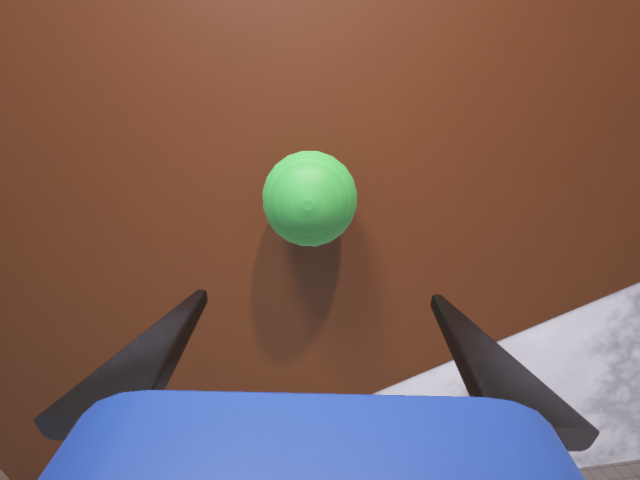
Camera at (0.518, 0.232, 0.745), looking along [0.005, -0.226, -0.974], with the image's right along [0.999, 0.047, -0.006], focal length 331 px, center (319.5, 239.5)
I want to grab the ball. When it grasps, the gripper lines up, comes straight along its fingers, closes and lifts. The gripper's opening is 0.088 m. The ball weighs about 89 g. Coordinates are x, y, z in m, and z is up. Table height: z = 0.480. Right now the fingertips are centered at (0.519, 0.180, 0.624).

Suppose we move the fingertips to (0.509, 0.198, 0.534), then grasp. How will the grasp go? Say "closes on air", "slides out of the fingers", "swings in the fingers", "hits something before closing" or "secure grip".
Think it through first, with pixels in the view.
Open fingertips: (237, 213) and (373, 216)
Their height above the table: 0.054 m
Way in: clear.
The fingers overlap it by 0.011 m from their tips.
They meet a corner or a slope.
That's too steep for friction to hold.
Answer: slides out of the fingers
